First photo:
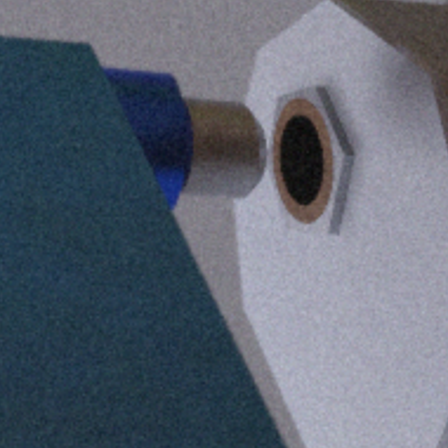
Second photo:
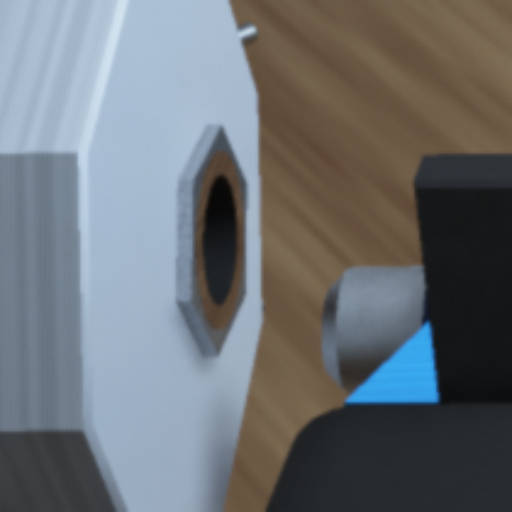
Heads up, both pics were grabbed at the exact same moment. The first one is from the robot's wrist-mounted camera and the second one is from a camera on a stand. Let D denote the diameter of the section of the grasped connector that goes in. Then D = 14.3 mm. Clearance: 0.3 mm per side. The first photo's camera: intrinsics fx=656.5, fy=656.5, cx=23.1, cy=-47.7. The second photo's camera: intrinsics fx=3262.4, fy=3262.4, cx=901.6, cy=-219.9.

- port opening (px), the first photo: (300,159)
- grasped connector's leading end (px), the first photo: (252,151)
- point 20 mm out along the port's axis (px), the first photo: (186,150)
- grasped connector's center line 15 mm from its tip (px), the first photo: (157,142)
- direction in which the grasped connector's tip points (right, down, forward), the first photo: [0.99, 0.11, 0.06]
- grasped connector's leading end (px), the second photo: (331,331)
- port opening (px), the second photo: (220,240)
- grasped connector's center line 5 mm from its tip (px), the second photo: (374,330)
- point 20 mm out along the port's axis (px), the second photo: (392,237)
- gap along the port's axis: 13.1 mm
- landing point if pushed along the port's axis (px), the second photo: (218,332)
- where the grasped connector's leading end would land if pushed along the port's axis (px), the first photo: (334,157)
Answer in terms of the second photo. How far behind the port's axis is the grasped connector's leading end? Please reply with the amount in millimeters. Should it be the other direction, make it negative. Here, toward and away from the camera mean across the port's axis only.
-0.1
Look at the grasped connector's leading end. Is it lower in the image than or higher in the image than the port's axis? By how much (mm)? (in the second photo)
lower, 10.5 mm
